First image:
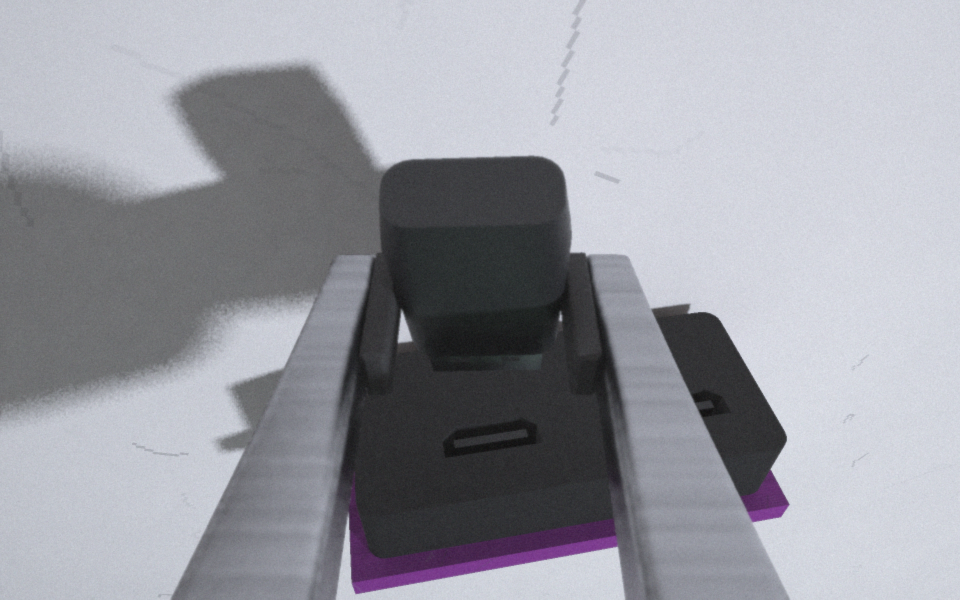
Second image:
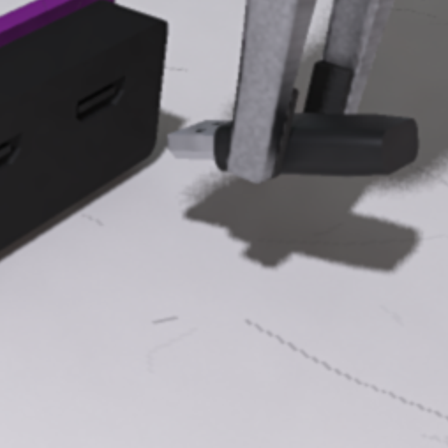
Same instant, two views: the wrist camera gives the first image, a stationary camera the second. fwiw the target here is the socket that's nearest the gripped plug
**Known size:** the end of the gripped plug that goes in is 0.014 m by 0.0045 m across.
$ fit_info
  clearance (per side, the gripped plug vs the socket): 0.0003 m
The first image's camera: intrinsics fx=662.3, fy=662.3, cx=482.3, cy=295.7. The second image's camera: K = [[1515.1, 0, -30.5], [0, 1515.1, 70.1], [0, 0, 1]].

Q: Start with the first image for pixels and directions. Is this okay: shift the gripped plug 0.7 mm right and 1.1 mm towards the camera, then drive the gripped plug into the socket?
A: No. Swing the gripped plug's back end 18 deg away from the camera, pivoting on its leading end. Turn it 10 deg counterclockwise, as seen from its back end. Then make that move, and slide it straight in.

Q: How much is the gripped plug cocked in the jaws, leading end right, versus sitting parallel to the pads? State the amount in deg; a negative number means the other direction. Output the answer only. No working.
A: +2
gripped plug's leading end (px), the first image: [486, 355]
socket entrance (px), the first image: [490, 435]
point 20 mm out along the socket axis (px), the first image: [492, 350]
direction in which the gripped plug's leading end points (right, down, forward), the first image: [0.04, 0.45, 0.89]
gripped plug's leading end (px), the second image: [187, 139]
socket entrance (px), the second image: [100, 101]
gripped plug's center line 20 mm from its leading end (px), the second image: [297, 143]
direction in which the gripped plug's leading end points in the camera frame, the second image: [-0.80, 0.00, 0.59]
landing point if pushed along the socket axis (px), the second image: [101, 106]
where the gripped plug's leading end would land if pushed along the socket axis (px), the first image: [486, 429]
